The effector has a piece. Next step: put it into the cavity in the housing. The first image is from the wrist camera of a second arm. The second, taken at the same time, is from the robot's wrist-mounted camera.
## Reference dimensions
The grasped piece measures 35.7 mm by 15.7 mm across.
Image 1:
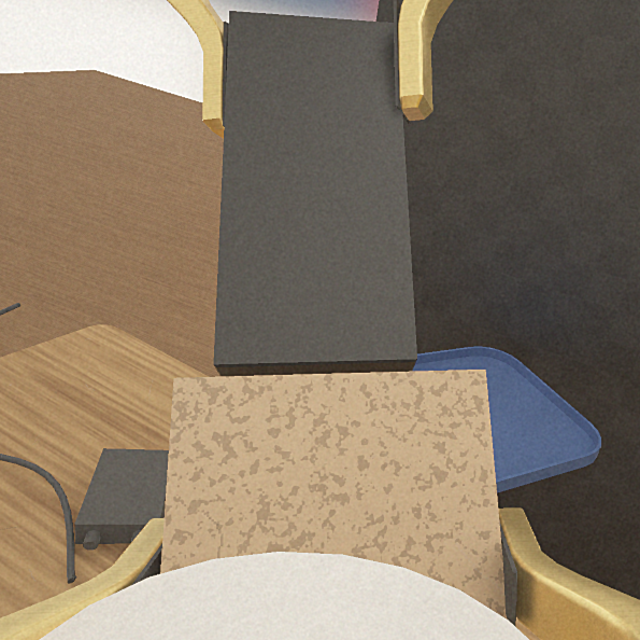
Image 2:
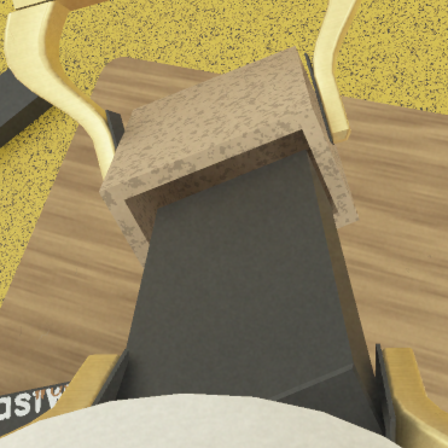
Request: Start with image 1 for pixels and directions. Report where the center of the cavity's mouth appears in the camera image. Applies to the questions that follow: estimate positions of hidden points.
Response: x=336, y=395
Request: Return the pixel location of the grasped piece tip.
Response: x=319, y=375
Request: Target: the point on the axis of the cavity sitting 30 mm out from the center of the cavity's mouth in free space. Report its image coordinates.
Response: x=334, y=251
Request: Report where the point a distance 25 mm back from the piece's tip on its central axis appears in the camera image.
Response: x=318, y=255
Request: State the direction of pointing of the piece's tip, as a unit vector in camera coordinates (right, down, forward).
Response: [0.08, 0.94, -0.34]
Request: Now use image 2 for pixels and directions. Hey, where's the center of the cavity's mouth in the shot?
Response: x=234, y=206
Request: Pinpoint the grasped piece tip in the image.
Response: x=246, y=206
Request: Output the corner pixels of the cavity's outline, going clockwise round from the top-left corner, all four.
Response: x=123, y=200, x=302, y=128, x=338, y=212, x=169, y=280
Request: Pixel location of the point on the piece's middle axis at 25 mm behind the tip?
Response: x=247, y=260
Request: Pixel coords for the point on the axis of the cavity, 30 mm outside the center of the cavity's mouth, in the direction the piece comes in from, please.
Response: x=233, y=271
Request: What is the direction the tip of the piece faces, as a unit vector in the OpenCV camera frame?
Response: [-0.19, -0.36, 0.92]
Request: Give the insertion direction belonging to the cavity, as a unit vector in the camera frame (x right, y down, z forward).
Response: [-0.18, -0.36, 0.92]
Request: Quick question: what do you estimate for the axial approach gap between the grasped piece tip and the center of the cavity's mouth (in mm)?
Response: 3.8
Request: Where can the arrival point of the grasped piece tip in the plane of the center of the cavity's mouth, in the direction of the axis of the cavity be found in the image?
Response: x=246, y=199
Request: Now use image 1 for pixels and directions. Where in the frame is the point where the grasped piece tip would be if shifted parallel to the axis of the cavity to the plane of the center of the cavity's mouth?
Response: x=319, y=395
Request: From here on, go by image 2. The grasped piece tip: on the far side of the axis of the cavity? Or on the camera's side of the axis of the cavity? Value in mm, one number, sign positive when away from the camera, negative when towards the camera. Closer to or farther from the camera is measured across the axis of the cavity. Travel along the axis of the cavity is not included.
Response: -1.7
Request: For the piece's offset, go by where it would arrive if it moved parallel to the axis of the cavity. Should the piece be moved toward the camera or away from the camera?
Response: away from the camera
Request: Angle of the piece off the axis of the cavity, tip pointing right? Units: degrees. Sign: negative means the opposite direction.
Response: -0.2
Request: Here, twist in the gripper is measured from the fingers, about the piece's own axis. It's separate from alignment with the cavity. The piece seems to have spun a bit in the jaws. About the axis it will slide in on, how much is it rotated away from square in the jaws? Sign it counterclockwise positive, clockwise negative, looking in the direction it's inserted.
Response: 21.9°
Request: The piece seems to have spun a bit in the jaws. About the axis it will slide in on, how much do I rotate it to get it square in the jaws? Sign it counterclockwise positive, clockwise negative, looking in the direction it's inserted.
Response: -21.9°
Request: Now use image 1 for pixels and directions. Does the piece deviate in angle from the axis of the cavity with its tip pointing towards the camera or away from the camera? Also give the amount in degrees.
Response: 0.1° towards
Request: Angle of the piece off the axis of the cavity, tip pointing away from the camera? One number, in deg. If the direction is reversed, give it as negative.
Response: -0.1
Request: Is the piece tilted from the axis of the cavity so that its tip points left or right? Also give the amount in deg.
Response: 0.2° right
